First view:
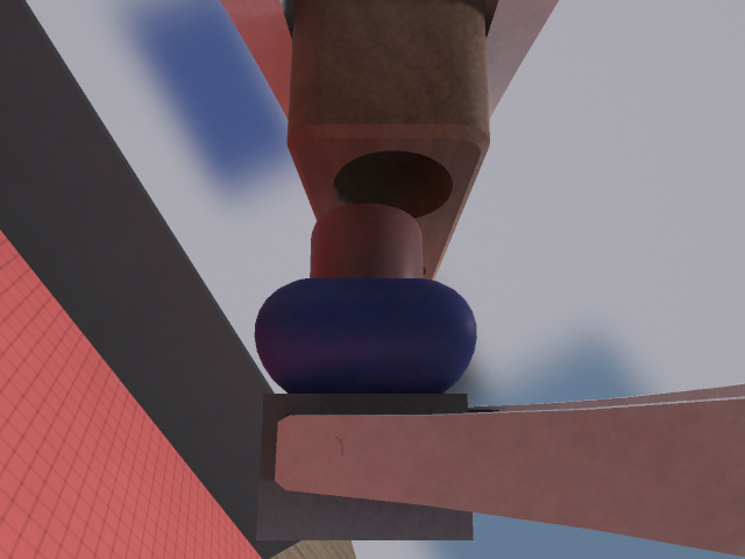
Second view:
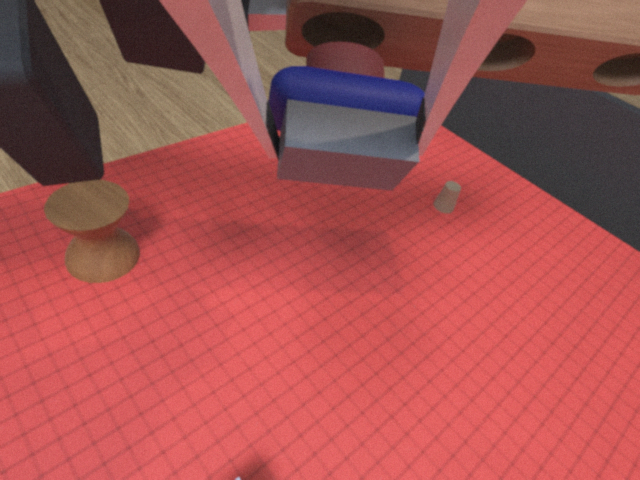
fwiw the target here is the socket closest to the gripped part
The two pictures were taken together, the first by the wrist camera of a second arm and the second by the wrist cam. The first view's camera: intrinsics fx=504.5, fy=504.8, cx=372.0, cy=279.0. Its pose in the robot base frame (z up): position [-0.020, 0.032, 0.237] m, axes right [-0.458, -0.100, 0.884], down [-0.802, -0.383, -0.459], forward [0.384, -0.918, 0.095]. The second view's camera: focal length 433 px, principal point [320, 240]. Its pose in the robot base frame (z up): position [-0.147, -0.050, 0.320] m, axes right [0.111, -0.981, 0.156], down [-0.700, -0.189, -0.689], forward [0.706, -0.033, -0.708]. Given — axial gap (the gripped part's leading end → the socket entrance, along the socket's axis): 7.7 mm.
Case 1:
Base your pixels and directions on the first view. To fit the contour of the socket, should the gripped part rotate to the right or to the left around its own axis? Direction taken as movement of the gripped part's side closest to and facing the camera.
Left
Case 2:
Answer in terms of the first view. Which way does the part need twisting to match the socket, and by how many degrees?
Counterclockwise, 2°
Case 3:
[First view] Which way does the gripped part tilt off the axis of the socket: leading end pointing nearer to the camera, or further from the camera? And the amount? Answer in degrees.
Further, 1 deg
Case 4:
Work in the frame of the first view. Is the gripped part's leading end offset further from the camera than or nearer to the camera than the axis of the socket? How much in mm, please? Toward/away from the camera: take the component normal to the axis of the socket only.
Further, 1.9 mm
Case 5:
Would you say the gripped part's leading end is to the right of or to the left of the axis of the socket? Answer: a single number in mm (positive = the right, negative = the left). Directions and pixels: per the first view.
-4.8
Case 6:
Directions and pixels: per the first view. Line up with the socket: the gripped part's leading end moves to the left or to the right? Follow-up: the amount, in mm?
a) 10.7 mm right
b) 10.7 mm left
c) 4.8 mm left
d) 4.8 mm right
d
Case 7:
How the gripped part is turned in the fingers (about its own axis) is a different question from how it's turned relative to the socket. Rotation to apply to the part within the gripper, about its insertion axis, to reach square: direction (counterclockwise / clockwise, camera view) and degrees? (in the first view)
counterclockwise, 15°
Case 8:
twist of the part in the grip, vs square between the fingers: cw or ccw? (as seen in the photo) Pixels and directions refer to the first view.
cw
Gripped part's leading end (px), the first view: [366, 233]
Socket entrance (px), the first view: [392, 191]
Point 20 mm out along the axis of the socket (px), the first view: [392, 295]
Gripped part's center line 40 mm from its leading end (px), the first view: [365, 456]
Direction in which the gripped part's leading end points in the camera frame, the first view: [0.00, -0.97, 0.24]
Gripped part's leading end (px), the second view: [345, 60]
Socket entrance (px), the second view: [343, 34]
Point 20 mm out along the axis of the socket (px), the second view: [343, 79]
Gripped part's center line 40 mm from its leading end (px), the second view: [344, 152]
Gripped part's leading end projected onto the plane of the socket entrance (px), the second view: [345, 43]
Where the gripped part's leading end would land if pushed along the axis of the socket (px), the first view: [367, 195]
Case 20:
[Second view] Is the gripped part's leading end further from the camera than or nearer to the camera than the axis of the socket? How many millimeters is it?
Further, 5.1 mm
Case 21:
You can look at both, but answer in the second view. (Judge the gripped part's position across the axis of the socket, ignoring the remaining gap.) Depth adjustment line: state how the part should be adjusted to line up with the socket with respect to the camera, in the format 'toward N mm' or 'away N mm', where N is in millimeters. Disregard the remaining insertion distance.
toward 5.1 mm
